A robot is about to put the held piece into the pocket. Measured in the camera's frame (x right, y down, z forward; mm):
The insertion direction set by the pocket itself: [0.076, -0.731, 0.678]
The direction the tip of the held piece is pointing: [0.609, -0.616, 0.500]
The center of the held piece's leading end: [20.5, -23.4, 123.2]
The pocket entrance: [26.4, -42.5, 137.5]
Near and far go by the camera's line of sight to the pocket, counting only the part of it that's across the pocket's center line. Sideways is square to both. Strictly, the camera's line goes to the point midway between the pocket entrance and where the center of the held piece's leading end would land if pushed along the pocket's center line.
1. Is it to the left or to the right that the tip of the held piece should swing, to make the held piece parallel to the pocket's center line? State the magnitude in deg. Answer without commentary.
33° left
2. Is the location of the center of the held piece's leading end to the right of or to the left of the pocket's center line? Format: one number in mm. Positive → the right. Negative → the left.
-5
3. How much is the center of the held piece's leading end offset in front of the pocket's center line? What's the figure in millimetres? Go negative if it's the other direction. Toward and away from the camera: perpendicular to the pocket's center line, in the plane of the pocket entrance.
-2
